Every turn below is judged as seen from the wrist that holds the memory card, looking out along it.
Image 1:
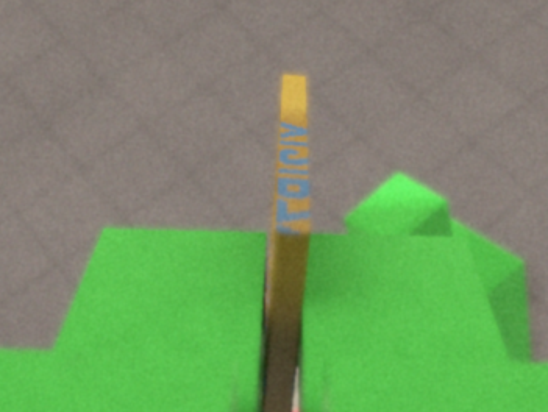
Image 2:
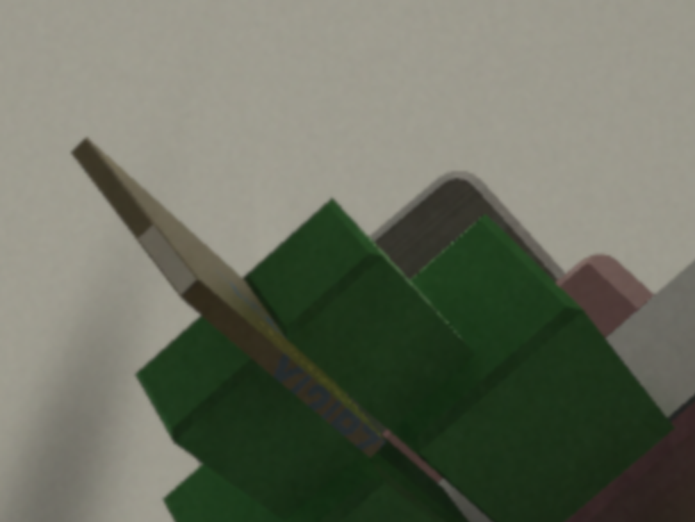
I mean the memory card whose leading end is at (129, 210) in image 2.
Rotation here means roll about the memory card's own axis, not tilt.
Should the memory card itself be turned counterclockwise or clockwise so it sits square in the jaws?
Counterclockwise
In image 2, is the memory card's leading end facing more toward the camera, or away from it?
Toward
